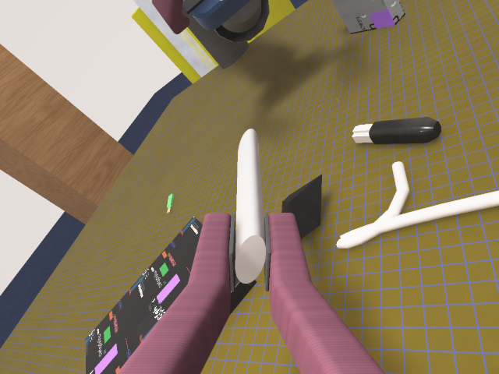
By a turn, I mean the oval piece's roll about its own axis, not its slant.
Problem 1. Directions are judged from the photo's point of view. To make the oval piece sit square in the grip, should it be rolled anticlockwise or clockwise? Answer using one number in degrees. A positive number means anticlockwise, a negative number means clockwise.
8
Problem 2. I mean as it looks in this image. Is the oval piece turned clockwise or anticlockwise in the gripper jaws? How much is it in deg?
Clockwise, 8 degrees
